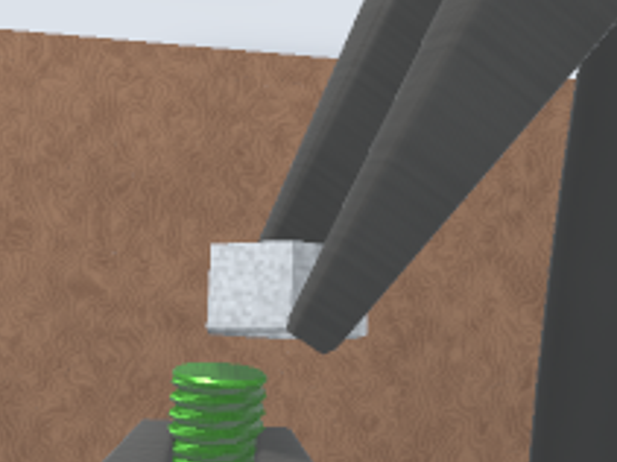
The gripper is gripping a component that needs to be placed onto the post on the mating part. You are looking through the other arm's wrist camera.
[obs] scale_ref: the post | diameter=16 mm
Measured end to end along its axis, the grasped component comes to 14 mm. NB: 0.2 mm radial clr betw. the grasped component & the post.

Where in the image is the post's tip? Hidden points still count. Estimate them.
(220, 371)

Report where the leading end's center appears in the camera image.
(284, 335)

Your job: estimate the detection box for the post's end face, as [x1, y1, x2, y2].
[175, 362, 264, 380]

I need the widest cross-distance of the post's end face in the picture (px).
89

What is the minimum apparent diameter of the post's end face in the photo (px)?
18

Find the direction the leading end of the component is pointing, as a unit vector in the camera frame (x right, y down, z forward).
[-0.03, 0.96, -0.29]

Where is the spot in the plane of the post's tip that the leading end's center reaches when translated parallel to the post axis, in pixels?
(281, 371)

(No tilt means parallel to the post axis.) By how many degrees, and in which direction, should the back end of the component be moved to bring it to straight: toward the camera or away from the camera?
11.8°, toward the camera

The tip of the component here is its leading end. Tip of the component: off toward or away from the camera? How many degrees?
Toward, 11.8°

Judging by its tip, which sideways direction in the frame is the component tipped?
Right

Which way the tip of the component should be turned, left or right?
It should be turned to the left.

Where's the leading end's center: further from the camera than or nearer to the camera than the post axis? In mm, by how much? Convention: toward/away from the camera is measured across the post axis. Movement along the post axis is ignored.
Can't tell exactly from this view: somewhere between 3 mm nearer and 7 mm further. I'd look again from closer, or from another side.
